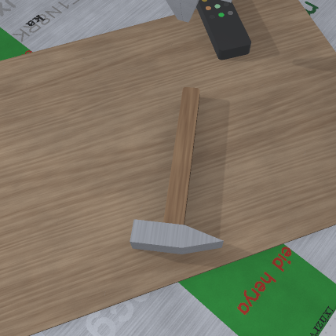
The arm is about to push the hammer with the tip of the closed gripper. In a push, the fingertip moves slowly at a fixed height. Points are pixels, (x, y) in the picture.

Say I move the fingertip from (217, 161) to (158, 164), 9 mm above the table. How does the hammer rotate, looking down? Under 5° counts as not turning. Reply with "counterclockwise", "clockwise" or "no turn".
counterclockwise

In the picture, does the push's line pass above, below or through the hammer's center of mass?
Above it

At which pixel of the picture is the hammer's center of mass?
(170, 227)

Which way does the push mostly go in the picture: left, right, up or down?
left
